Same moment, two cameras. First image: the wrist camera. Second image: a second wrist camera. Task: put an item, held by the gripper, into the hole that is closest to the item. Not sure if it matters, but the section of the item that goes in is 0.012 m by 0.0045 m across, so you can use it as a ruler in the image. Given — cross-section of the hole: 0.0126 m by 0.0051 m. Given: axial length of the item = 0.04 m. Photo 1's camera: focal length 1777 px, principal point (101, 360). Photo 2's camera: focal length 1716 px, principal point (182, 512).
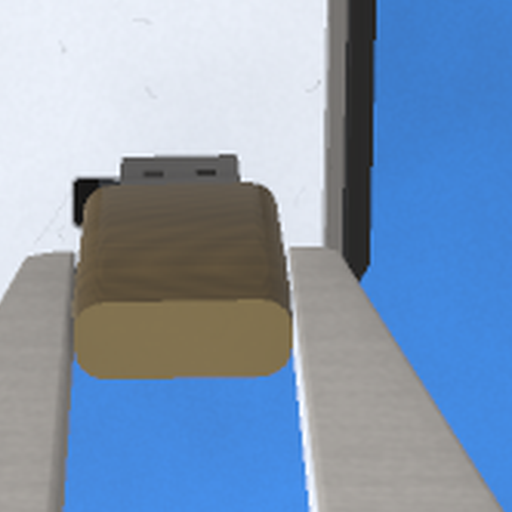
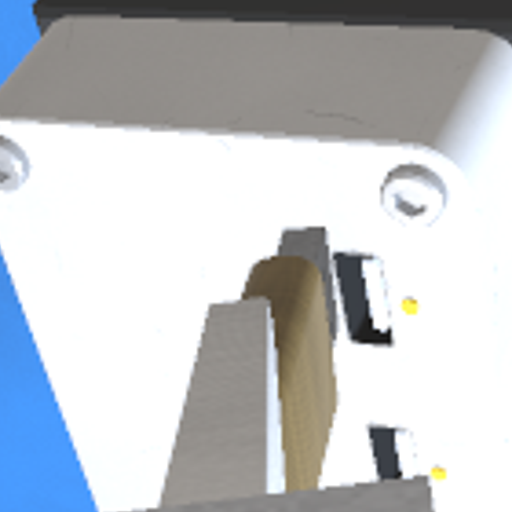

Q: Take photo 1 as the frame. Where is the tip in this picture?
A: (179, 175)

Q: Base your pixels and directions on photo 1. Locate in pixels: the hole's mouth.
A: (131, 203)

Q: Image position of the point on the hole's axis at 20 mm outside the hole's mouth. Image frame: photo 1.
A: (90, 224)

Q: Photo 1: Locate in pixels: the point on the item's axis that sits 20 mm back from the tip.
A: (181, 248)

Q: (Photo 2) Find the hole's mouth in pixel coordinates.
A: (363, 300)

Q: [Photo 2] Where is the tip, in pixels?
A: (311, 278)

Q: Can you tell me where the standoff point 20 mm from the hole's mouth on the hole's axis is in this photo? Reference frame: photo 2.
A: (295, 427)

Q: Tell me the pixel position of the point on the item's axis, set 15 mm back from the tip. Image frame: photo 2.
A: (290, 352)

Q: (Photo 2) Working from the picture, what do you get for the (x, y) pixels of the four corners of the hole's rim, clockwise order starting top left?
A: (332, 251), (377, 256), (393, 346), (350, 341)

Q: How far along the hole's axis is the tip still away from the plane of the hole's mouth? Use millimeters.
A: 4.0 mm

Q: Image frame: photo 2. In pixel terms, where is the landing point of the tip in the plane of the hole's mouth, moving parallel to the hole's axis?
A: (325, 254)

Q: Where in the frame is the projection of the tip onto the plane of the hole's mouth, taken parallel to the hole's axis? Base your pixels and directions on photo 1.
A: (186, 172)

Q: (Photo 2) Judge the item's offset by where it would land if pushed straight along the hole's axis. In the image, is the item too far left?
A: Yes

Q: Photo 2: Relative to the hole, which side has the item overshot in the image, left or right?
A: Left

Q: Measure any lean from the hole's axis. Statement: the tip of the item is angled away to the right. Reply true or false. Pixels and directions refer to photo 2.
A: false

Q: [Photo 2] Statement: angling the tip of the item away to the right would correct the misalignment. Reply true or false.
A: true

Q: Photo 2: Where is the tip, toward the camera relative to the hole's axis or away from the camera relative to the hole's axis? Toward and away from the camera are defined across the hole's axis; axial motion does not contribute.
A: toward

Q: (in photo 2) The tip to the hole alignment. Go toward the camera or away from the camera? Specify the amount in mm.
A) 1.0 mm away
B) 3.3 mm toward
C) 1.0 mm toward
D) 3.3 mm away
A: D

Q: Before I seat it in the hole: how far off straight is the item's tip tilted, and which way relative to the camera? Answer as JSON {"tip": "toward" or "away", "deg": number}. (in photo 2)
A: {"tip": "away", "deg": 17}

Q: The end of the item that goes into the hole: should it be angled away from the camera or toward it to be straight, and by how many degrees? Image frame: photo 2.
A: Toward the camera, 17°
